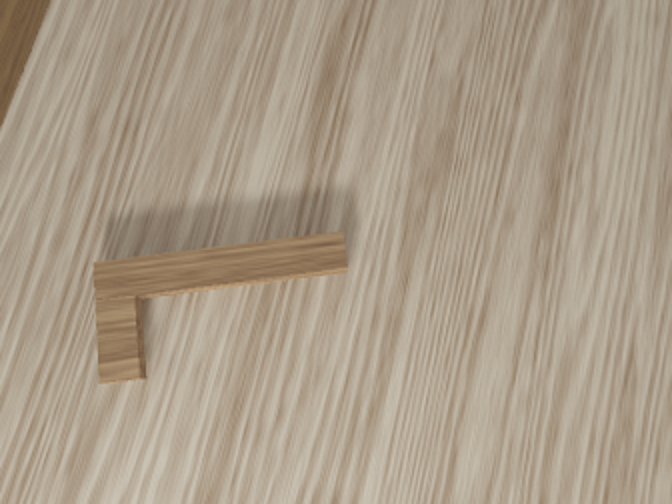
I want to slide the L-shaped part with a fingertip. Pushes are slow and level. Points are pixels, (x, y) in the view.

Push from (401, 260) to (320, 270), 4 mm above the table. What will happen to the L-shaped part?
It slides along with almost no turn.
